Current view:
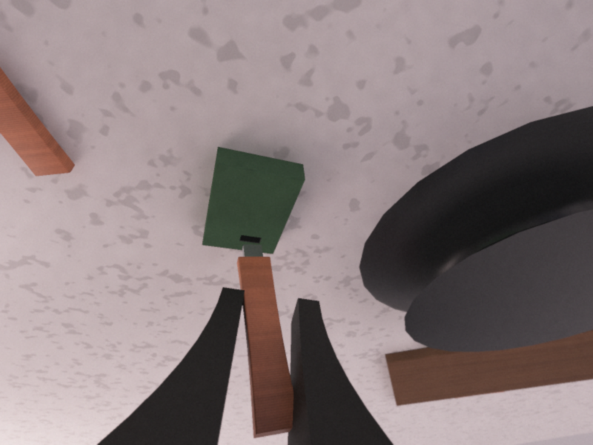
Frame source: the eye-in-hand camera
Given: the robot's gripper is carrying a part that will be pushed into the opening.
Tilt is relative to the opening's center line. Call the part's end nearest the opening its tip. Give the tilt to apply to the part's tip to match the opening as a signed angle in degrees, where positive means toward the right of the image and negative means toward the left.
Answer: +7.4°
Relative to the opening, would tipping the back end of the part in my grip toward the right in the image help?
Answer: No
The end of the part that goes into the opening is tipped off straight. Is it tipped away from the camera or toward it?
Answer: away
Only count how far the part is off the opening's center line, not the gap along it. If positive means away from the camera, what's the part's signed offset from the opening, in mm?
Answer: -3 mm
